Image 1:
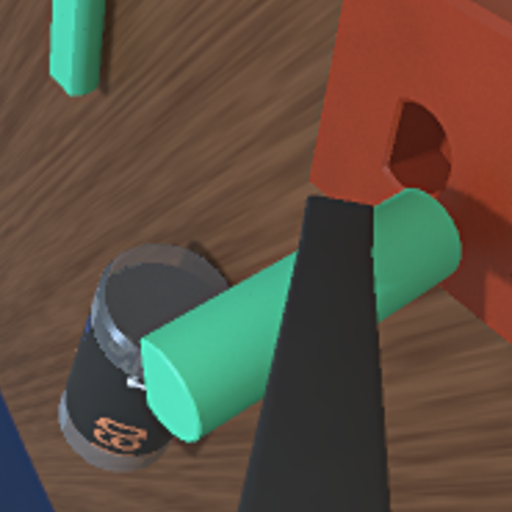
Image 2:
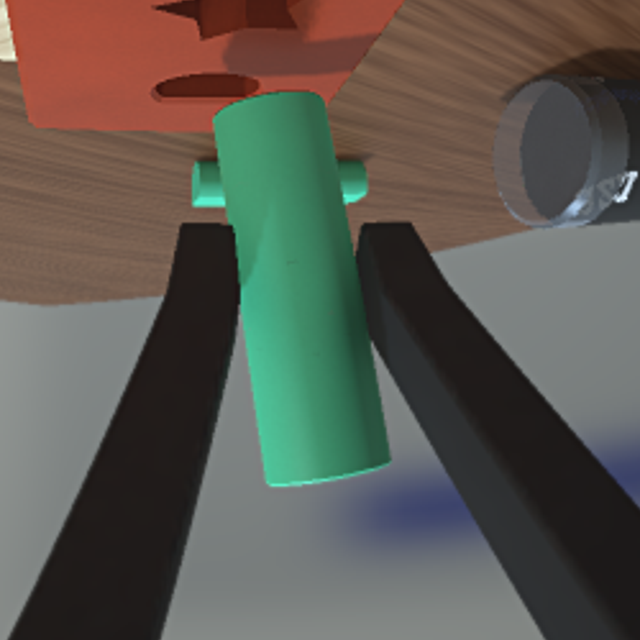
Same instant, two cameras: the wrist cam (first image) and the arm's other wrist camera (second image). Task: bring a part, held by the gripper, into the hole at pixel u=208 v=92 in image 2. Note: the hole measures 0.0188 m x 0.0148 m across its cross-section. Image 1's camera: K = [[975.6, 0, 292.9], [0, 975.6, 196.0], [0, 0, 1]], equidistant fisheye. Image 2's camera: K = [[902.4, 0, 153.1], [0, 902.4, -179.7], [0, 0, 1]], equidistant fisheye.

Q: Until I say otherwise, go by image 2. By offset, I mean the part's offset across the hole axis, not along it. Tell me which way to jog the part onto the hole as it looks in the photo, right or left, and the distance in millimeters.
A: Left, 10 millimeters

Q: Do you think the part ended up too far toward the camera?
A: Yes

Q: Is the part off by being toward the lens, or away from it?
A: Toward the lens, 12 mm.

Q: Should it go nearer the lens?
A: No

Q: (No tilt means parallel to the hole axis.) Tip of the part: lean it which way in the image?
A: Right

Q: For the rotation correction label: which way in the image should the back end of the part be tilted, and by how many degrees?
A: Left, 6°
